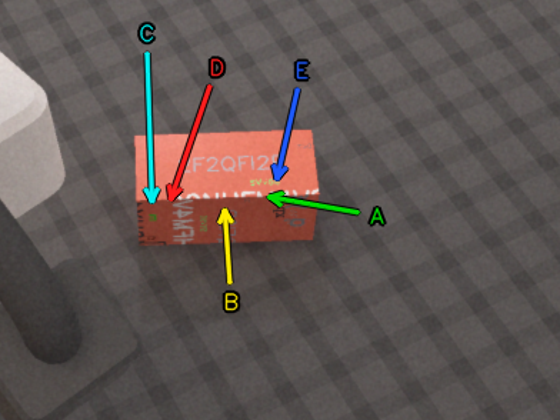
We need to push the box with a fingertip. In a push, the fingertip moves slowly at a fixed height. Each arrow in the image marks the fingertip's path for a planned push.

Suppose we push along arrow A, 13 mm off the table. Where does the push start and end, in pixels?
From [357, 212] to [270, 197]

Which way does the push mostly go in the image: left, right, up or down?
left

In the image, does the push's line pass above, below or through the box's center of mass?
Through it

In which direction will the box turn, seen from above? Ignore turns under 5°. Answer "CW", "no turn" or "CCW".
no turn
